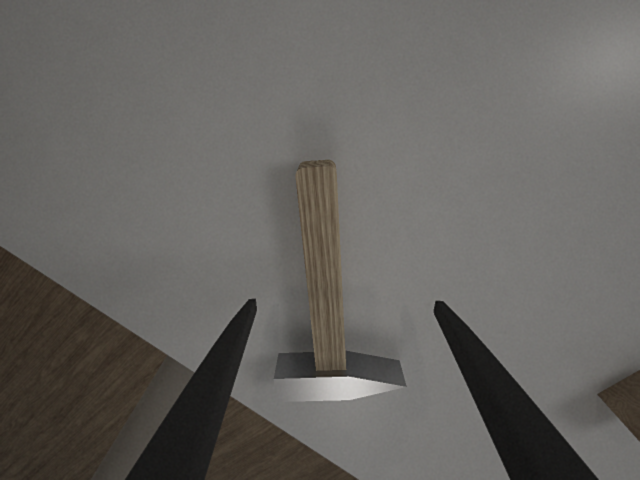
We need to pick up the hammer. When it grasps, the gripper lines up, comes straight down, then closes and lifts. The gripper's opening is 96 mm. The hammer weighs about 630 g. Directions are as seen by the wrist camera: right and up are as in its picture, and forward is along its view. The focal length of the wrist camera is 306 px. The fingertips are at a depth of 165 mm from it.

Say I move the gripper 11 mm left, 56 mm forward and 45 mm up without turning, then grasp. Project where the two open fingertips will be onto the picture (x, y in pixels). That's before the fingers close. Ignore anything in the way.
(256, 226) and (389, 227)

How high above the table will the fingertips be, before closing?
7 mm

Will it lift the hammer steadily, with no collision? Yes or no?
No

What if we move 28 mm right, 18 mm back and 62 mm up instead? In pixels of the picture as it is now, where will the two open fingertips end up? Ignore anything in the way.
(305, 184) and (505, 185)

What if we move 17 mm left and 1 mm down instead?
(226, 306) and (403, 308)

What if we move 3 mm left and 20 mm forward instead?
(257, 297) and (416, 298)

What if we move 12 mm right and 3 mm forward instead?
(278, 302) and (453, 304)
